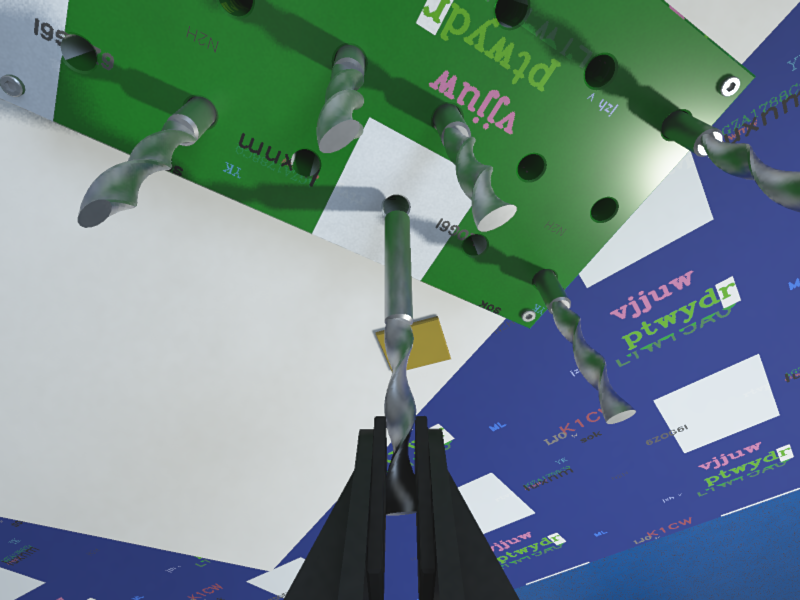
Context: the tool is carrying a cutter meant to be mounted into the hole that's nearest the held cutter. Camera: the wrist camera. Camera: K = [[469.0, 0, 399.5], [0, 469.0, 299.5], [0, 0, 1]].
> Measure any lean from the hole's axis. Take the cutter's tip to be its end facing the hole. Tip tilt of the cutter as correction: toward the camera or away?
As correction, the tip should be tilted 20.7° away from the camera.

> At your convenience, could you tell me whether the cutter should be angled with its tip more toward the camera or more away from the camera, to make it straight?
Away

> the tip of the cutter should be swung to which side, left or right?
left

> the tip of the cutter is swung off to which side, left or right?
right

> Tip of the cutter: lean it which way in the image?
Left
